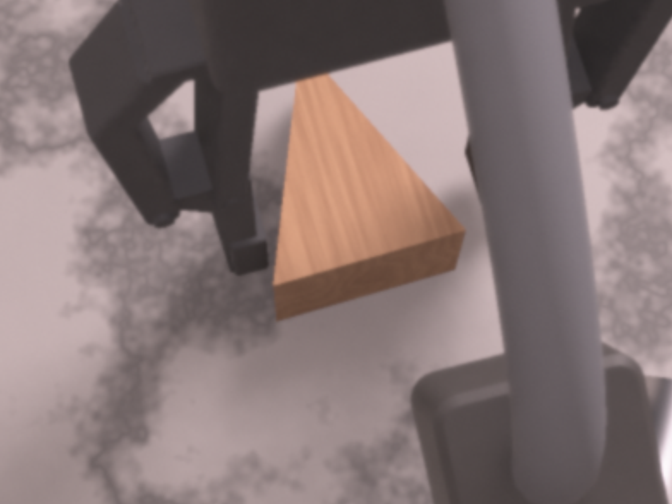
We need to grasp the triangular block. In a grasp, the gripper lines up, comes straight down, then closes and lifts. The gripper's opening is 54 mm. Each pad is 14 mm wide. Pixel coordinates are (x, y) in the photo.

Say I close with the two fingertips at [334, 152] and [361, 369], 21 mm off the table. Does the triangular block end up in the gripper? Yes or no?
No
